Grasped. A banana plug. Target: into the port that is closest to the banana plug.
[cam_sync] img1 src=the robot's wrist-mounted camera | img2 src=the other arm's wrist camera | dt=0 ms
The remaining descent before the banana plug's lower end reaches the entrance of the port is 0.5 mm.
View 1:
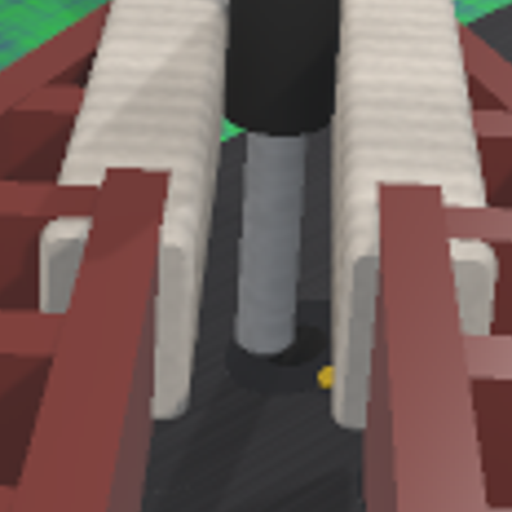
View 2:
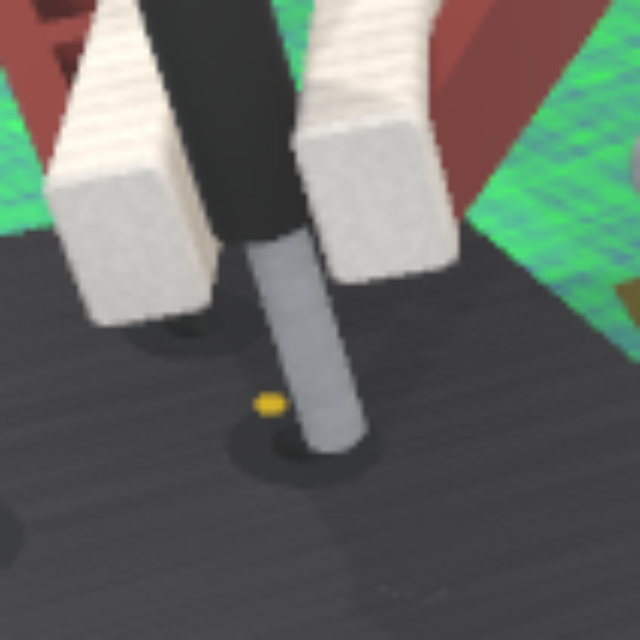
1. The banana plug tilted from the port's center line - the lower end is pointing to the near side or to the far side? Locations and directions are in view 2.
far side
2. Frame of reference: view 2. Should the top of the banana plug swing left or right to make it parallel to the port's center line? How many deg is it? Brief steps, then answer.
Lower end at (338, 440)
30 mm back along its center line: (215, 38)
If it were straight, that would be at (348, 9)
The difference has a component of 132.4 px left
At about 17.1 px/mm, that's 132.4 / 17.1 = 7.7 mm
Its top leans asin(7.7 / 30) = 15° that way, so its lower end points right
Answer: right, 15°
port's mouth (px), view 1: (296, 346)
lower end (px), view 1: (264, 344)
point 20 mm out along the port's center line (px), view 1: (237, 102)
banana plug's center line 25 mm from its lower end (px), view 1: (284, 15)
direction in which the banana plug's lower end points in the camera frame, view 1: [-0.07, 0.95, 0.30]
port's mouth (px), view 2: (304, 444)
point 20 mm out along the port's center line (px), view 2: (308, 169)
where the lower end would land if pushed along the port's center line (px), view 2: (338, 446)
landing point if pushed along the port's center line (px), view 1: (265, 350)
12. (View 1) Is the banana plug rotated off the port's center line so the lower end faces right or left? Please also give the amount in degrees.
left, 15°
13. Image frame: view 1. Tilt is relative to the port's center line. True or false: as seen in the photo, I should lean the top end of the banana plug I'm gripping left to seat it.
True
